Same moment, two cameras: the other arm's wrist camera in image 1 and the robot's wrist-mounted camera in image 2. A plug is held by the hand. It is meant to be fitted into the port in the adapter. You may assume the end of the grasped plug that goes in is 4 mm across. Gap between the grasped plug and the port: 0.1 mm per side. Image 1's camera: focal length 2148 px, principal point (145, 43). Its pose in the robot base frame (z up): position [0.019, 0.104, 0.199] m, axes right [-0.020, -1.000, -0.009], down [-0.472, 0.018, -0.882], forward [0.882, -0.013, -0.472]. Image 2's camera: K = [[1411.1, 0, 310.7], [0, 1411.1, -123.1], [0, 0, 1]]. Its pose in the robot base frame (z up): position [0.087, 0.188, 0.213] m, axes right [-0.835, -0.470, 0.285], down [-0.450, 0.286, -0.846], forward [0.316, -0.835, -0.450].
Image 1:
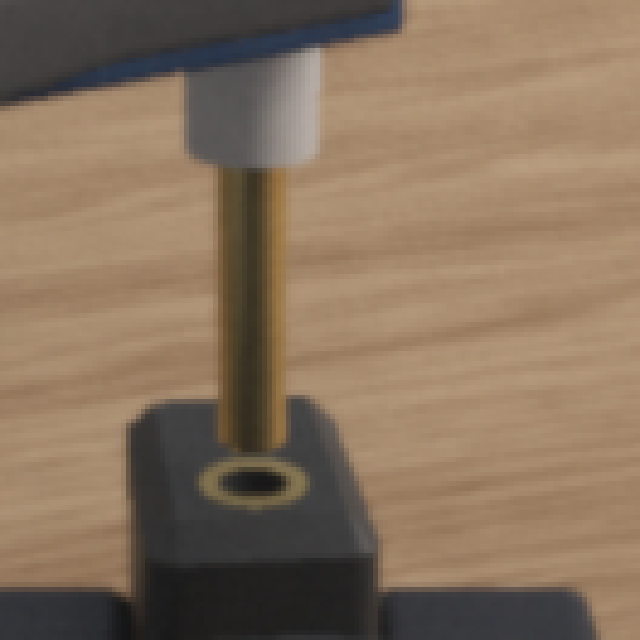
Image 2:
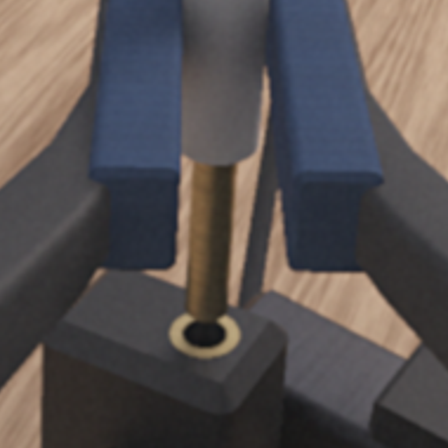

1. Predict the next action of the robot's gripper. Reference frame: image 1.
It's lined up and straight, so push it straight in.

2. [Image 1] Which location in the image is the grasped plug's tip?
(252, 444)

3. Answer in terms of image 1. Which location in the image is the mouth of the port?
(253, 482)

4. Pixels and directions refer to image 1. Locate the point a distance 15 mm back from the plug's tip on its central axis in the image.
(251, 199)

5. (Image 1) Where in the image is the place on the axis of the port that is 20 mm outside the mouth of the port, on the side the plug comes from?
(253, 156)

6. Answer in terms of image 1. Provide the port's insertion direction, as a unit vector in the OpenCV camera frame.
[0.01, 0.97, 0.25]

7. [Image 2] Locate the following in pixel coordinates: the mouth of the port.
(204, 334)

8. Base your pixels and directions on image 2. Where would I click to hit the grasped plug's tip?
(206, 312)

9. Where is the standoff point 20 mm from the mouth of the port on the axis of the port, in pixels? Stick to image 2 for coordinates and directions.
(216, 145)

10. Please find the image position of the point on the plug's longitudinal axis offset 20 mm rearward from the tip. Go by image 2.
(217, 120)

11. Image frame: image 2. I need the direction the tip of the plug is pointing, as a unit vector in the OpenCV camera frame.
[-0.08, 0.93, 0.36]

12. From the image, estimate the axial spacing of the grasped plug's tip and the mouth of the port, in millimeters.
2 mm

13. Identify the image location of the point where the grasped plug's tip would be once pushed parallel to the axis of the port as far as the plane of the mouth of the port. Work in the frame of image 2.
(204, 334)

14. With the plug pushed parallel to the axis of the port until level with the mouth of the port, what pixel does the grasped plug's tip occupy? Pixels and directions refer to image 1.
(252, 483)
